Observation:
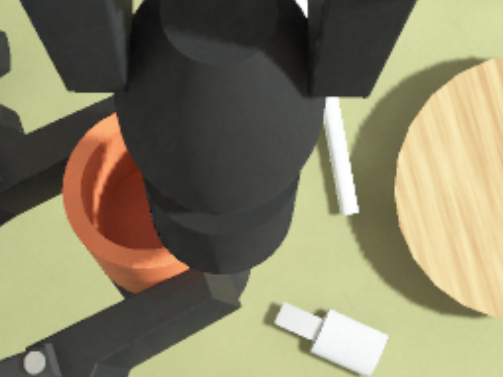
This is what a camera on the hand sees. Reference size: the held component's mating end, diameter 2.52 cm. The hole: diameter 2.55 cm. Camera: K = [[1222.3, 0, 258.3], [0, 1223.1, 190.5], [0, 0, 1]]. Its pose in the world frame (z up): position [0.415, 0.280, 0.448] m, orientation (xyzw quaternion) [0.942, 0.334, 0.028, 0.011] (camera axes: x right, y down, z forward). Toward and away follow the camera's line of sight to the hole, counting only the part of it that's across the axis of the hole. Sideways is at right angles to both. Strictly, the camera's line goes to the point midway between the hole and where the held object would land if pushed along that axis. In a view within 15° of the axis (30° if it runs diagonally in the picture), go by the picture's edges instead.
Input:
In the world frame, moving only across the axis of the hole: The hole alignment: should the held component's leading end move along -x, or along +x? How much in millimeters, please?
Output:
16.9 mm -x
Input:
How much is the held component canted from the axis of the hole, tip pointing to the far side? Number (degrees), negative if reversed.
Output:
+2
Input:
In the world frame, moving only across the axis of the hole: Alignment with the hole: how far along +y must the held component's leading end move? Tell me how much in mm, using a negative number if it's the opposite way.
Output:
-3.7
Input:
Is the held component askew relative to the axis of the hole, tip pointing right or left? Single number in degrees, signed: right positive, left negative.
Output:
-4
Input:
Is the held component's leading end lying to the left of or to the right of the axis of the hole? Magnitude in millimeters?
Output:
11.3 mm right
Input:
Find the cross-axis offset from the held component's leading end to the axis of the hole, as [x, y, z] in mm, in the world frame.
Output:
[-16.9, -3.7, -4.5]
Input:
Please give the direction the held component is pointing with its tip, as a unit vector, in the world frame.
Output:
[0.22, -0.24, -0.94]
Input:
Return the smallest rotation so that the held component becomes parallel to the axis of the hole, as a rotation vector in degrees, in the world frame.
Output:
[2, -4, 2]
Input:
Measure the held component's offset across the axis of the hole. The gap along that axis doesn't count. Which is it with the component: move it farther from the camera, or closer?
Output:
Move it farther from the camera, 13.8 mm.
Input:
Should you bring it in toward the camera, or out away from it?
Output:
Out away from it
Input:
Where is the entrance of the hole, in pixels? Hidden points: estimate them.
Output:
x=146, y=185
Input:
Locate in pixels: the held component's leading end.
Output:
x=222, y=206
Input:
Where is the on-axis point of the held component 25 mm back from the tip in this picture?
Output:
x=221, y=162
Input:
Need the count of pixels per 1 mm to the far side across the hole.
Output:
4.9
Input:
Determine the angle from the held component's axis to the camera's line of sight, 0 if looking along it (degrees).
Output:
16
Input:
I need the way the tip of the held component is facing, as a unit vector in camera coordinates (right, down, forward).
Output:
[-0.02, 0.29, 0.96]
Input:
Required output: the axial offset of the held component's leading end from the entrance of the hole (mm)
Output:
13.5
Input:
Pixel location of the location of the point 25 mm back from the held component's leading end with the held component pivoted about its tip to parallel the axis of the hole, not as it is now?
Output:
x=208, y=161
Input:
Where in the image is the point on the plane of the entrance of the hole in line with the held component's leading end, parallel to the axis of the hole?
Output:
x=228, y=227
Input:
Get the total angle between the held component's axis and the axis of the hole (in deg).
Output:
5
